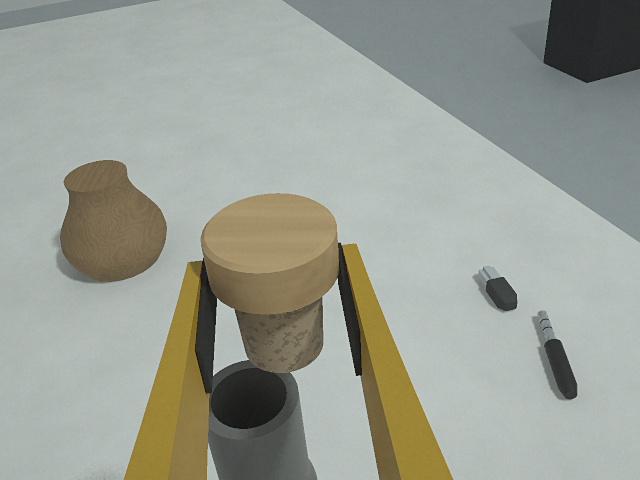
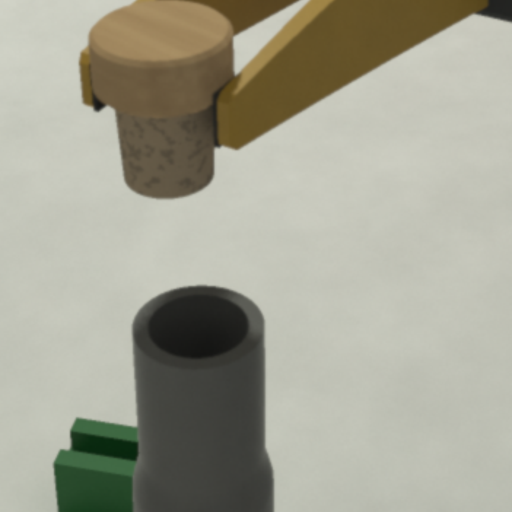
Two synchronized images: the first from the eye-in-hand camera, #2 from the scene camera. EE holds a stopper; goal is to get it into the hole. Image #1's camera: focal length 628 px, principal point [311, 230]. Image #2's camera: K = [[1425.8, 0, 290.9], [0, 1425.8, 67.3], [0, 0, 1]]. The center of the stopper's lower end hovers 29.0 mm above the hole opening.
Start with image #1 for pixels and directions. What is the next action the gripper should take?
Move the stopper 11.7 mm to the left and 11.0 mm further from the camera. Then push it straight in.
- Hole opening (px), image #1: [248, 396]
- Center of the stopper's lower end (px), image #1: [284, 343]
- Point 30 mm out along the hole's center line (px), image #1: [232, 319]
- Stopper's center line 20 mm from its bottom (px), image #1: [275, 280]
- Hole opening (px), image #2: [198, 325]
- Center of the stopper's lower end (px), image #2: [169, 174]
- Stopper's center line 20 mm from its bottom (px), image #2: [164, 92]
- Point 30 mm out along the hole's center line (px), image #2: [194, 209]
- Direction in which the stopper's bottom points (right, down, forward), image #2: [0.01, 0.88, 0.48]
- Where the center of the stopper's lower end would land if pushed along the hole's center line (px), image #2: [173, 283]
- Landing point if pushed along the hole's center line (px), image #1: [295, 418]
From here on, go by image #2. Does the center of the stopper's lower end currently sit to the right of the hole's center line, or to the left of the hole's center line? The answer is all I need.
Left
